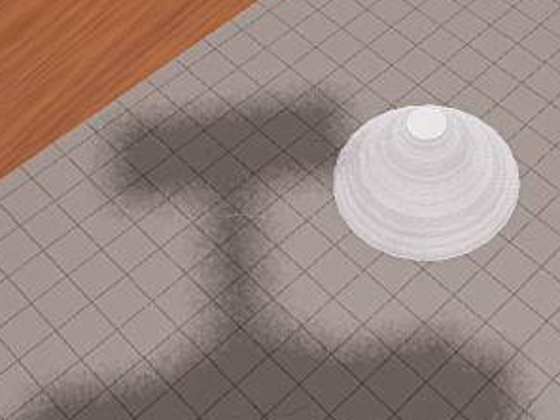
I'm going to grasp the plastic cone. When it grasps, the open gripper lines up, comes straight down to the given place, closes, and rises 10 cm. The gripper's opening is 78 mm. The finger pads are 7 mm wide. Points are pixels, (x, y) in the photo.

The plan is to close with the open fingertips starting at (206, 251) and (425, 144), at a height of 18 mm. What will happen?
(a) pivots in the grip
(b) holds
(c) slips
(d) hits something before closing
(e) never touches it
d
